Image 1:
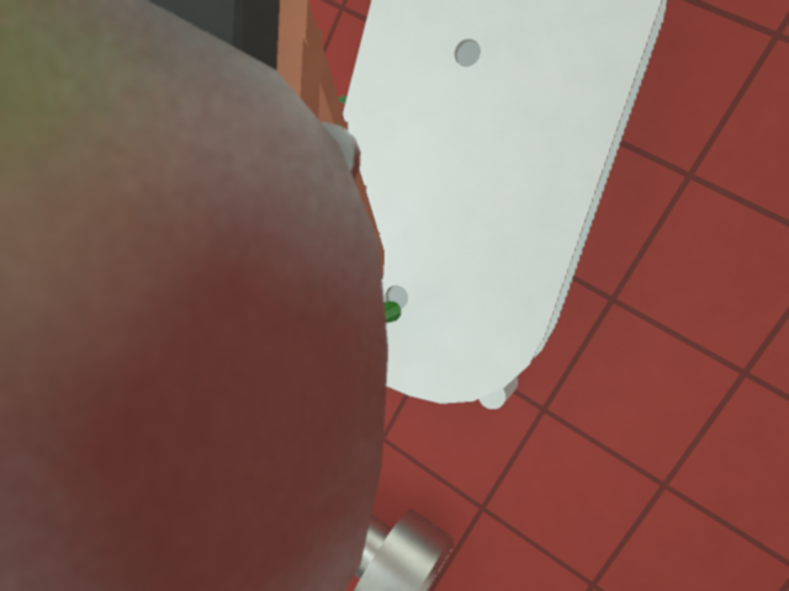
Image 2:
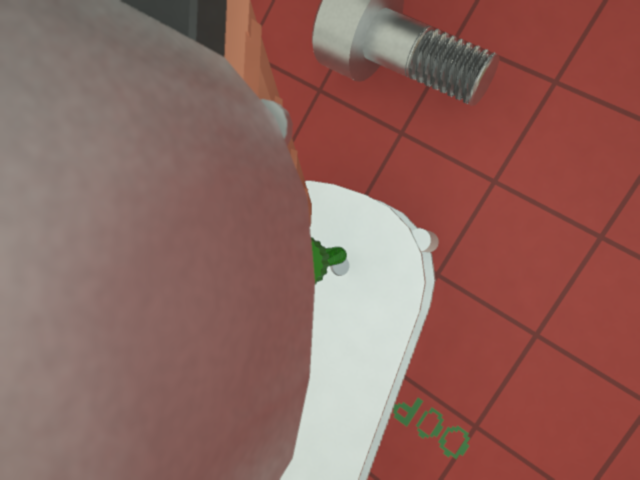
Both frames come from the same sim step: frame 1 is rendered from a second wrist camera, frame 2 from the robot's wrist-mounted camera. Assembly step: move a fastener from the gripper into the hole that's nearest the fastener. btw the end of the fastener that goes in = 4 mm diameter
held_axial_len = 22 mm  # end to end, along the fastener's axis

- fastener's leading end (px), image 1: [391, 311]
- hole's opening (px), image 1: [396, 297]
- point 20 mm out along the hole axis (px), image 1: [349, 311]
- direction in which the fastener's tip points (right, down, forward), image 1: [0.37, -0.04, 0.93]
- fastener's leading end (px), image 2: [338, 255]
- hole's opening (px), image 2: [339, 265]
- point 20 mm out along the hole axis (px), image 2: [305, 266]
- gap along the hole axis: 1.7 mm
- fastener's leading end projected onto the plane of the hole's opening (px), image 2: [341, 255]
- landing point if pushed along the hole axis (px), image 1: [395, 310]

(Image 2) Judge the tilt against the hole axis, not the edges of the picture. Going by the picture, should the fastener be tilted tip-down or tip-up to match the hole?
tip-down

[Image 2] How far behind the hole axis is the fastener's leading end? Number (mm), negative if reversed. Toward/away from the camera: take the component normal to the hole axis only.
-0.4
